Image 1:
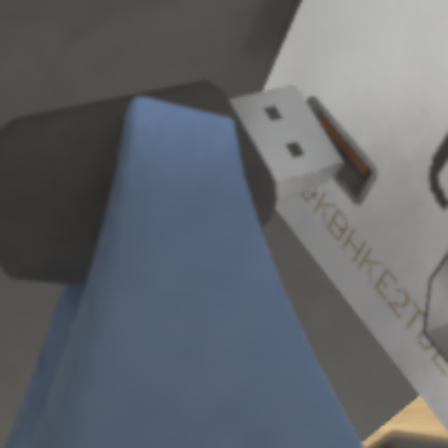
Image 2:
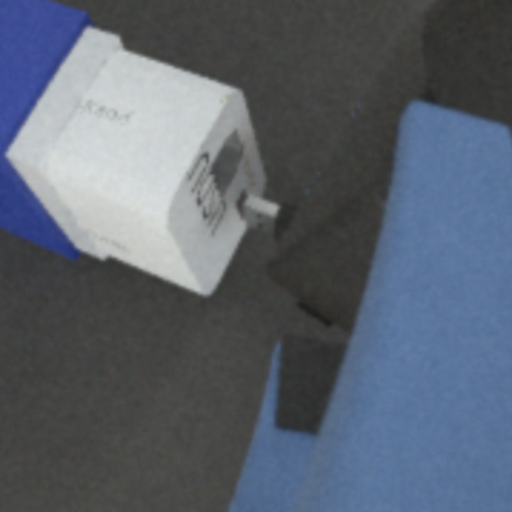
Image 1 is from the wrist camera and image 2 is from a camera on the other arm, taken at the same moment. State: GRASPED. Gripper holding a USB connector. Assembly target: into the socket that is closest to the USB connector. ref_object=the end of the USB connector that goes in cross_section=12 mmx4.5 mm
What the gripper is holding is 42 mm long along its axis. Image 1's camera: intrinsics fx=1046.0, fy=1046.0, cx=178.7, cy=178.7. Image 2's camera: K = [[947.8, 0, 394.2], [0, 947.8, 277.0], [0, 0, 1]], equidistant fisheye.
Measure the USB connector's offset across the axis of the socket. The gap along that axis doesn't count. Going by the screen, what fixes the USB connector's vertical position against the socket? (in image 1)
Bring it lower
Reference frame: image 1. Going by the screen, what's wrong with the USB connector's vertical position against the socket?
It's high
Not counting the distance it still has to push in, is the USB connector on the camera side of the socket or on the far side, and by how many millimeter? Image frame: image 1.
On the far side, 2.1 mm.
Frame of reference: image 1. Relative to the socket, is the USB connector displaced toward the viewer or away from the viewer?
Away from the viewer
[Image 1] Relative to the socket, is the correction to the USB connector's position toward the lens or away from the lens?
Toward the lens
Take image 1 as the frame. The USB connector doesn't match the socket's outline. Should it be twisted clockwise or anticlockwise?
anticlockwise
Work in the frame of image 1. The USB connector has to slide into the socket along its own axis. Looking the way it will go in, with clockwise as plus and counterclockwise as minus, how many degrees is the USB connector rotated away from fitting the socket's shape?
+11°
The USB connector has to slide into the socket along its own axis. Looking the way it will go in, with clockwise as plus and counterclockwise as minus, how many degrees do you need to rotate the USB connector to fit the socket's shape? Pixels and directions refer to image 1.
-11°
